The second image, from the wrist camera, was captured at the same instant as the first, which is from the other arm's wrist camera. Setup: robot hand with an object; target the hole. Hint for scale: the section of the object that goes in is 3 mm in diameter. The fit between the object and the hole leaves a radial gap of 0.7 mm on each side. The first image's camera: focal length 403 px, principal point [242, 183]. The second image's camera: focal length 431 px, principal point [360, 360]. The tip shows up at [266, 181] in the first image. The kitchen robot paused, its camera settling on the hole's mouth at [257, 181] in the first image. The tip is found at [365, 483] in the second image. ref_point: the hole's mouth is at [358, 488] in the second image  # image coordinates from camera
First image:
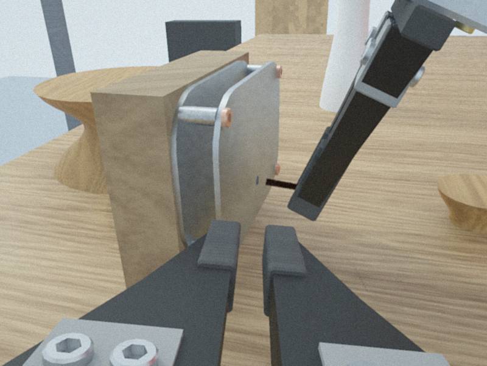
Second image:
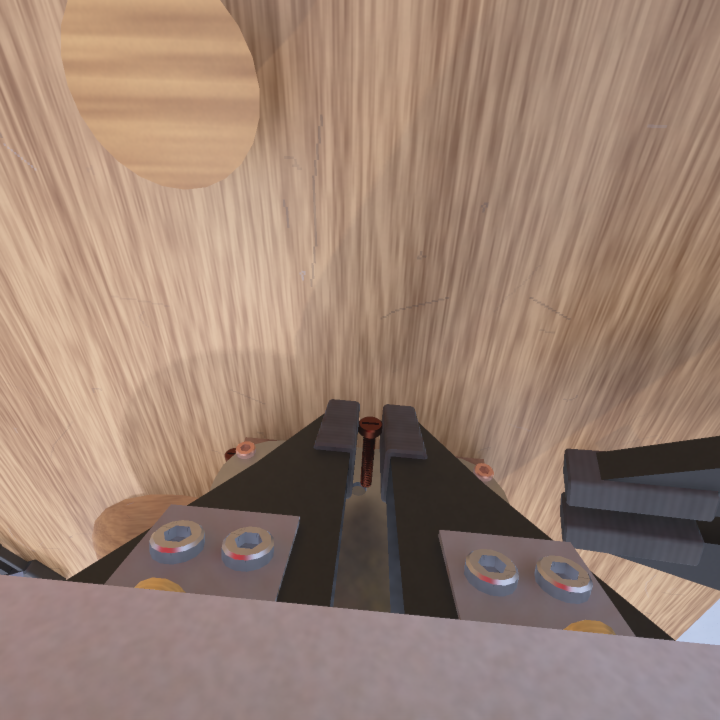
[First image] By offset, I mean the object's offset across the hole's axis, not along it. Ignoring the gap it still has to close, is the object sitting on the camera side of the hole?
Yes
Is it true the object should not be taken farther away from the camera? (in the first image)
No
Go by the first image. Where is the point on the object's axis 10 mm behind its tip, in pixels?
[292, 186]
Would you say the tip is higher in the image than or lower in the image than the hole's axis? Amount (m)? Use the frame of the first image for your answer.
Higher, 0.0003 m
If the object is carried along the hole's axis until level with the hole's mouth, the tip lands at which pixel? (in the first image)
[256, 180]
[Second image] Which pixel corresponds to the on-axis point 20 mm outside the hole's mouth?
[363, 434]
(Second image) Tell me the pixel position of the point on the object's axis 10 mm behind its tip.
[368, 454]
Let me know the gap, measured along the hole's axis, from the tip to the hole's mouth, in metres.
0.0039 m
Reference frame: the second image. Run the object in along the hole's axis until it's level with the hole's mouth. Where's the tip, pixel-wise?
[364, 493]
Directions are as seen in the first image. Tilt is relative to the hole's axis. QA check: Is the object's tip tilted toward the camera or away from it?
The tip is tilted 3.1° toward the camera.
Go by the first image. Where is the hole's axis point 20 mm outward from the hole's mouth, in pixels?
[310, 187]
